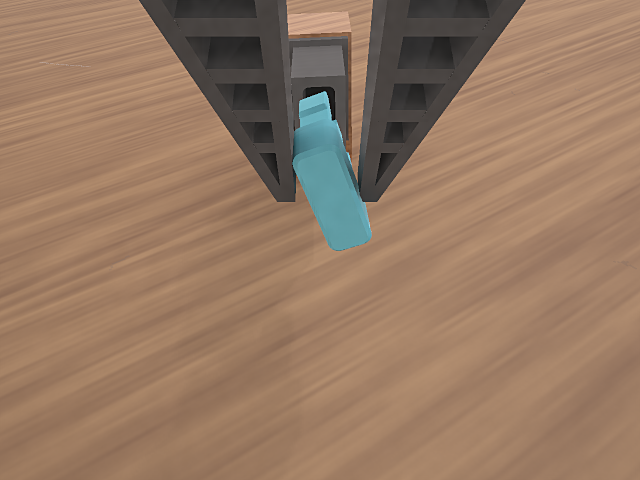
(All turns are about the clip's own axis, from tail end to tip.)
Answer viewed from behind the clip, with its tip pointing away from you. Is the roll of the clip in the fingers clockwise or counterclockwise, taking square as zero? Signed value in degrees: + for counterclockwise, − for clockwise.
20
